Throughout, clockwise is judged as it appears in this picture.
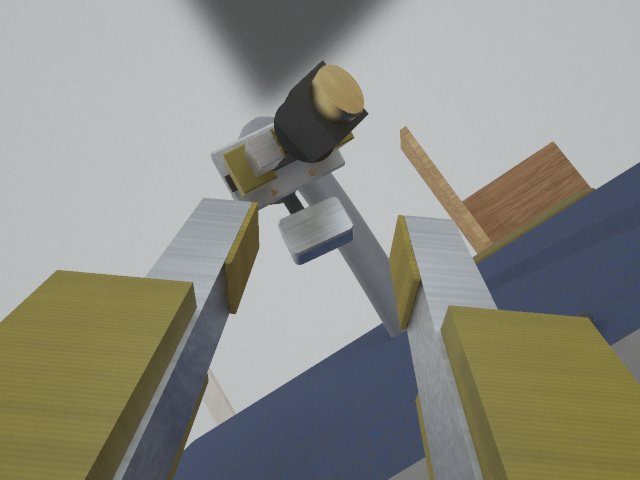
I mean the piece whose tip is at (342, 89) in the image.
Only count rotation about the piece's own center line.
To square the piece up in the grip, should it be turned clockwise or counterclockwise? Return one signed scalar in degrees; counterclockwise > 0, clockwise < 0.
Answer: -17
